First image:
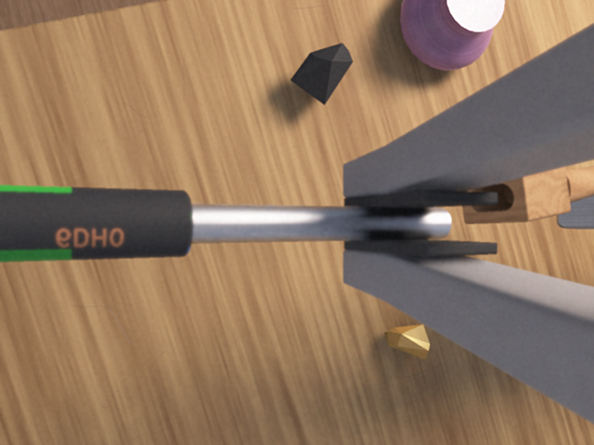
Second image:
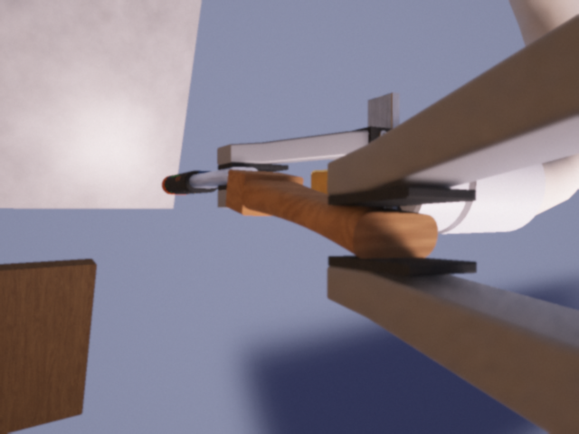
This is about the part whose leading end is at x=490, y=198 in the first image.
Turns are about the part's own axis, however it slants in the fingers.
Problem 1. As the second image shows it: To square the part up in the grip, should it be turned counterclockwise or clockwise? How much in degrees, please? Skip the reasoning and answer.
Counterclockwise, 0.1 deg
